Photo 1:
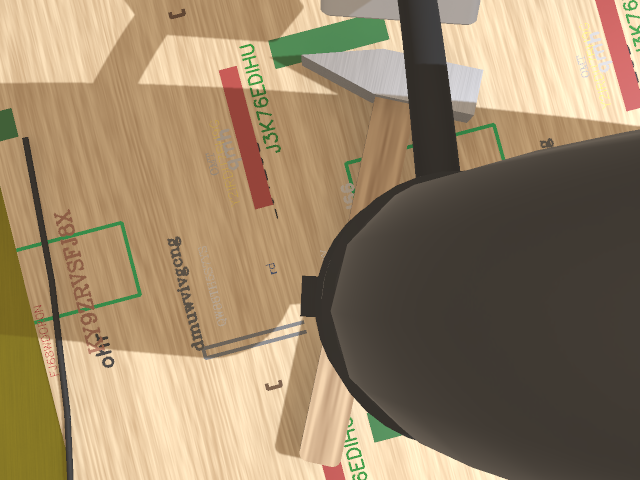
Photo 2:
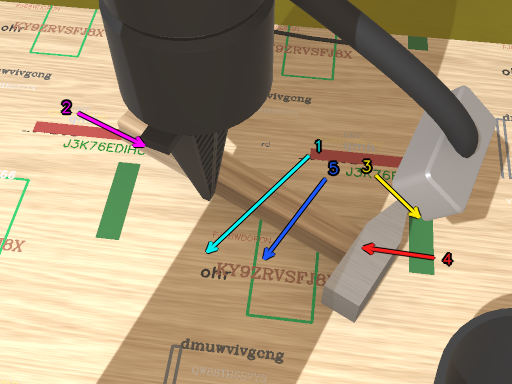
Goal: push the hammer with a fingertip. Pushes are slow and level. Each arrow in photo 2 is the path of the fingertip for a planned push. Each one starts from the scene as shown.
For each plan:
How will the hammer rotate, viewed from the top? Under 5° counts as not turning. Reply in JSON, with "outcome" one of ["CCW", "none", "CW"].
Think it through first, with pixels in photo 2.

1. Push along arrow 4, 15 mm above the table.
Center of mass: (351, 249)
Path: (433, 257) to (364, 247)
The line of the push goes through the center of mass.
That leaves almost no lever to turn it.
Answer: {"outcome": "none"}

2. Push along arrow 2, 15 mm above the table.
Center of mass: (351, 249)
Path: (78, 113) to (143, 145)
Looking along the push, its line passes 1 mm right of the center of mass.
That leaves almost no lever to turn it.
Answer: {"outcome": "none"}
